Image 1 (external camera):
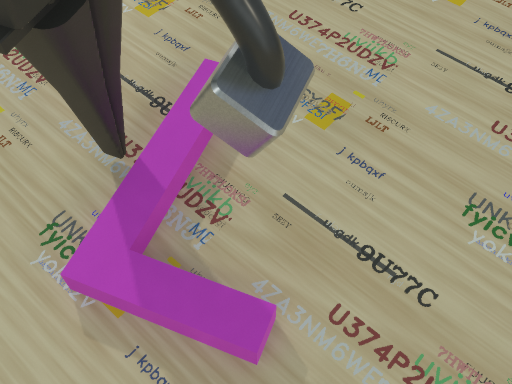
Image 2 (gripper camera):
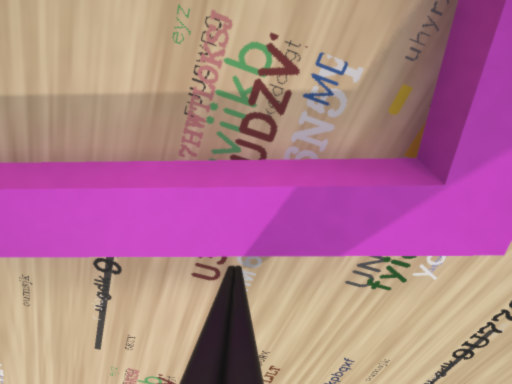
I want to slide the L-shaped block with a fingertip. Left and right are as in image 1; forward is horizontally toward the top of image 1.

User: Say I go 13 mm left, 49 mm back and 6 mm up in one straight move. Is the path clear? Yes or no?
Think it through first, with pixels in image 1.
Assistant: Path of the gripper's tip: [115, 154] to [73, 223]
Height above the table: 4 mm to 10 mm
Nothing is in the way.
Answer: Yes
